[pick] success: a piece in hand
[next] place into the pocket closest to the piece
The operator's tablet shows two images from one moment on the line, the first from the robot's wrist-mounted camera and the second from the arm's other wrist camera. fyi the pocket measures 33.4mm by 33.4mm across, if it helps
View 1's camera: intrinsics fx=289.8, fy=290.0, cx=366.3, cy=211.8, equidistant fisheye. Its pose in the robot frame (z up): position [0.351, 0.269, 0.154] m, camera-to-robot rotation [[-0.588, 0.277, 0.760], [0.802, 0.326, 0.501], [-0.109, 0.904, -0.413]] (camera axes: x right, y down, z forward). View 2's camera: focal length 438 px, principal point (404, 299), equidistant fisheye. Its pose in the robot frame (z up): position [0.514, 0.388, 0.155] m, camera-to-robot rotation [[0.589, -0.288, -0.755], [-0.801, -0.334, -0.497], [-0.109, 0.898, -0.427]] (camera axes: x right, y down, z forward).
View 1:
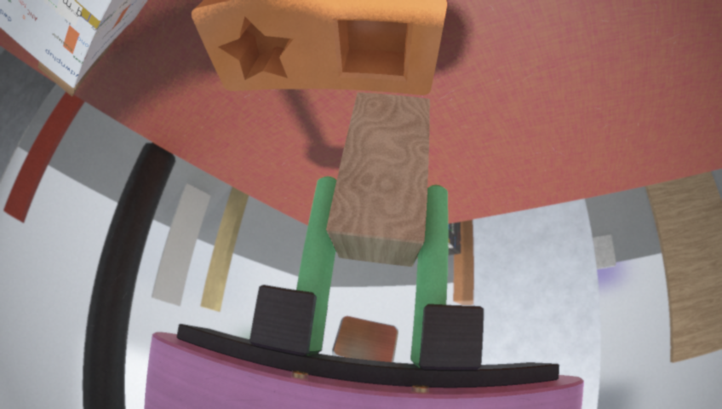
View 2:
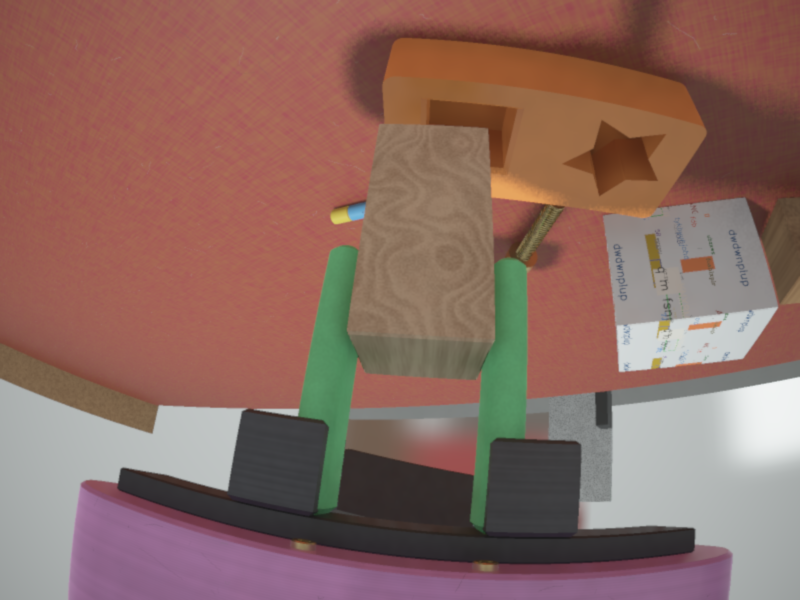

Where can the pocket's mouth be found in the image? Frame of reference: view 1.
(372, 50)

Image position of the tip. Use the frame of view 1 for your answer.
(392, 118)

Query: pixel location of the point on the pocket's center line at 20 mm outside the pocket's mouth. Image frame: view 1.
(368, 74)

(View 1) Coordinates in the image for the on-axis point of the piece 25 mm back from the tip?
(387, 160)

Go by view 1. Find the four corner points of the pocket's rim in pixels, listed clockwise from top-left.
(336, 22), (408, 25), (403, 78), (341, 74)

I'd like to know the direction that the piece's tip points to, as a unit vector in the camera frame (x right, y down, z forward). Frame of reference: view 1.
[0.14, -0.90, 0.41]

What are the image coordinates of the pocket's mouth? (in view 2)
(468, 139)

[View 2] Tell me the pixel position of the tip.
(432, 160)

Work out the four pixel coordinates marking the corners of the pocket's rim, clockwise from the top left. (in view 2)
(426, 102), (517, 111), (503, 171), (424, 164)

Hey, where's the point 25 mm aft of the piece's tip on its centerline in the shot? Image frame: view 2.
(429, 224)

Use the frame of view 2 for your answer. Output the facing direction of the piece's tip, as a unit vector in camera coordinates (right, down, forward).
[0.08, -0.90, 0.43]

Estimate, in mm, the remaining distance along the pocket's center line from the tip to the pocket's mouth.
30.3 mm

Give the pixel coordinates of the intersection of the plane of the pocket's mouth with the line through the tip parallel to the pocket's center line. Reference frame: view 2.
(438, 101)

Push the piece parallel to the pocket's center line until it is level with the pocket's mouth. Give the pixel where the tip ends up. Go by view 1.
(395, 78)

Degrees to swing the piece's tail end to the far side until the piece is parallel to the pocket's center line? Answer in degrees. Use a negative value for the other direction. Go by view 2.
0.0

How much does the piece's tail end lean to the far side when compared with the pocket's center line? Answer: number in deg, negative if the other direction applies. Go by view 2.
0.0

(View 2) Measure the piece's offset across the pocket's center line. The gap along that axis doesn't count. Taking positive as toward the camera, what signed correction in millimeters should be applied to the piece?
-17.8 mm

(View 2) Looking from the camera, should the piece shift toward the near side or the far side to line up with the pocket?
Far side
